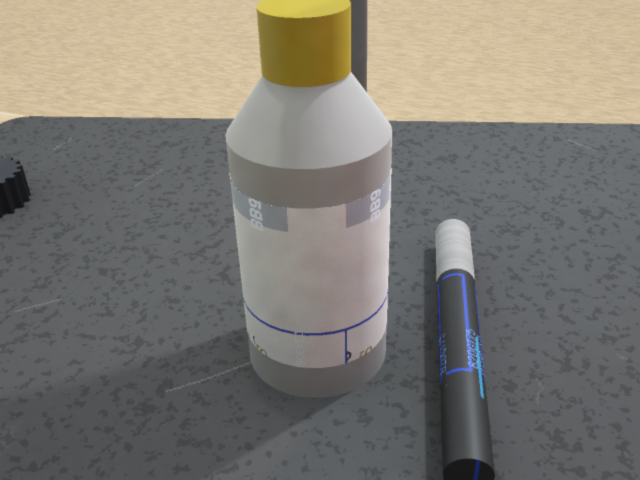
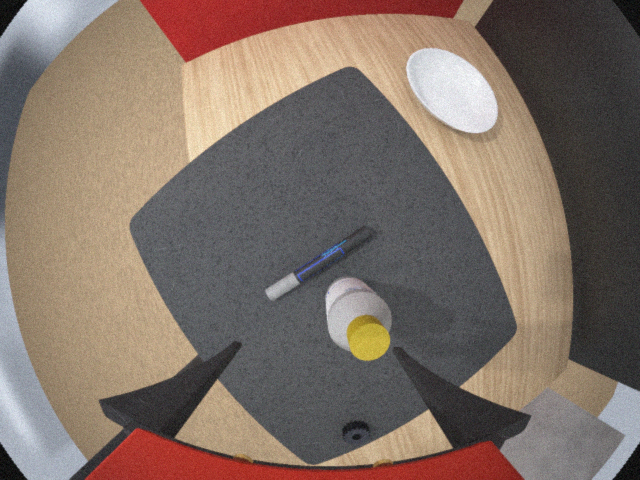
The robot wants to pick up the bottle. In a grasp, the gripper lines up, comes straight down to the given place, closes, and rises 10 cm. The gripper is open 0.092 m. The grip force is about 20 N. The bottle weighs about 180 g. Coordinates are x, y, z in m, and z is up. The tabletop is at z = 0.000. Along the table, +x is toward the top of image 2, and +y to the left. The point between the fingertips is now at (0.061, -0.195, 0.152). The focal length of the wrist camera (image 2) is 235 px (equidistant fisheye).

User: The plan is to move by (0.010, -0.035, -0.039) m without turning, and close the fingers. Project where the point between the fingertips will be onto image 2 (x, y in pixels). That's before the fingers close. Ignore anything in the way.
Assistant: (364, 315)

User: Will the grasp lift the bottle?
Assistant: No.

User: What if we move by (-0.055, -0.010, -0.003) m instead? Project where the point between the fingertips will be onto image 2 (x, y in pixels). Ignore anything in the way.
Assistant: (331, 415)

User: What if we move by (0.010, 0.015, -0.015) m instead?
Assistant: (294, 326)

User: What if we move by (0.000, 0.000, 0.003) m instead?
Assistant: (316, 352)

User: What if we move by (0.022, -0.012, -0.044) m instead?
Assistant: (333, 298)
